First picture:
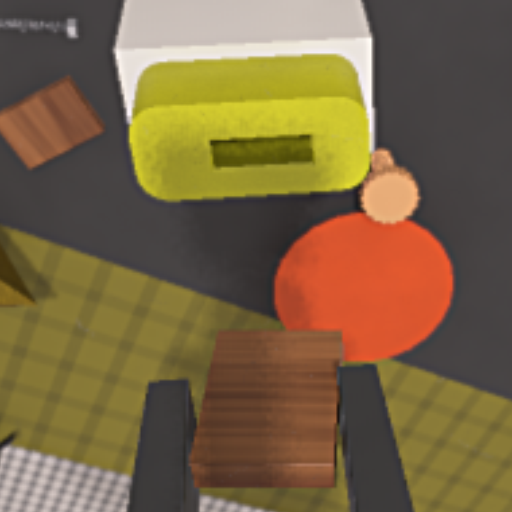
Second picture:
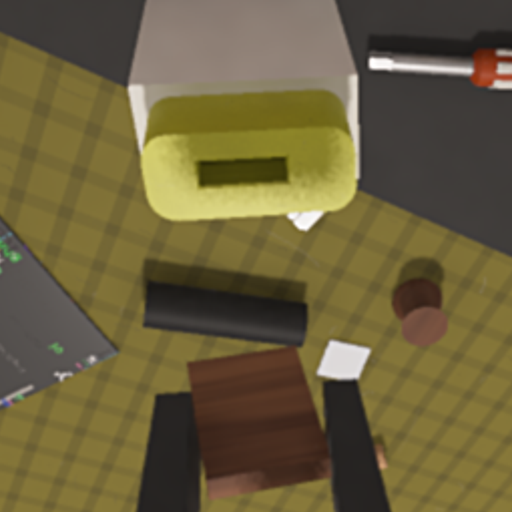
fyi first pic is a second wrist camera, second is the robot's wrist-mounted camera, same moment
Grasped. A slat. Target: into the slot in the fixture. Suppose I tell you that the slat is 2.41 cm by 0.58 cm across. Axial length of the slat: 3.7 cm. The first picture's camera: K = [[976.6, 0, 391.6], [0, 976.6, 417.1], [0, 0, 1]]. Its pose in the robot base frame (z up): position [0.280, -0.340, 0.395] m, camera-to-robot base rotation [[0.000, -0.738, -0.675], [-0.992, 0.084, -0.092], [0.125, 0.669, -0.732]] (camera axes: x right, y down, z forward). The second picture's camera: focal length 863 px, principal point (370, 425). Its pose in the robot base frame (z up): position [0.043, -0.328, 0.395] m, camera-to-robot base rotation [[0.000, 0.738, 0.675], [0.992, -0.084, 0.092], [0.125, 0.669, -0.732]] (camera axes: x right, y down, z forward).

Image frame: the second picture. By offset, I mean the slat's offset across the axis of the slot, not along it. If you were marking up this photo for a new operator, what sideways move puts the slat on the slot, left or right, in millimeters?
Right, 1.4 mm

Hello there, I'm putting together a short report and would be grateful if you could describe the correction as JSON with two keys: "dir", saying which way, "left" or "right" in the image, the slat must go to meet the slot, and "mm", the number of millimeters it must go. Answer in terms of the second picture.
{"dir": "right", "mm": 1.4}

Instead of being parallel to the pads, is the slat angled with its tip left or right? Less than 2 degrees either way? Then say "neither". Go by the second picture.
left

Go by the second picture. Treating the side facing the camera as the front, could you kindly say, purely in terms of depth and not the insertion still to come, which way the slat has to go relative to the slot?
Toward the front

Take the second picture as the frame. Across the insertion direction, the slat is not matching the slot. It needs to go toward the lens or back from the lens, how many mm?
Toward the lens, 3.6 mm.

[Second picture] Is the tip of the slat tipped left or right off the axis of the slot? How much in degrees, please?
left, 7 degrees

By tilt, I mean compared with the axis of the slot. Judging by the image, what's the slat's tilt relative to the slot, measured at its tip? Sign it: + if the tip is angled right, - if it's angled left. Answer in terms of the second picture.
-7°

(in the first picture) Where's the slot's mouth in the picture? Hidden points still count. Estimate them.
(262, 152)

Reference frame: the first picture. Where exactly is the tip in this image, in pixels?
(281, 341)

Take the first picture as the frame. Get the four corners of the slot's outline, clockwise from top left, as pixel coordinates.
(210, 141), (311, 135), (312, 163), (213, 169)

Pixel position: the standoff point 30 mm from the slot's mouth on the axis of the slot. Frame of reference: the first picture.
(265, 211)

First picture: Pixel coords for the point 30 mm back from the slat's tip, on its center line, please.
(266, 448)

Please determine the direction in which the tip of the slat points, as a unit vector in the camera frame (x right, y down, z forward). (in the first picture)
[0.00, -0.68, 0.74]

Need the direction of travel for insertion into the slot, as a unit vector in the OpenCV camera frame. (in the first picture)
[-0.12, -0.67, 0.73]

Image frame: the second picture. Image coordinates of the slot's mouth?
(242, 172)

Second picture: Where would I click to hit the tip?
(242, 363)

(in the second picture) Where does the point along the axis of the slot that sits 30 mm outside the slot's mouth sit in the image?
(244, 223)

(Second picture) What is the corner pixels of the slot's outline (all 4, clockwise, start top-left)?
(195, 162), (286, 157), (288, 182), (199, 187)

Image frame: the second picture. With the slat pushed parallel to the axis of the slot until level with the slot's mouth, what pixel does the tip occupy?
(238, 184)

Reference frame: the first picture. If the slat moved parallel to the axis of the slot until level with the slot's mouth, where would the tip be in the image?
(267, 139)

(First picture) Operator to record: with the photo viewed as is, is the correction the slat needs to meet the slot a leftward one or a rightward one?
Leftward
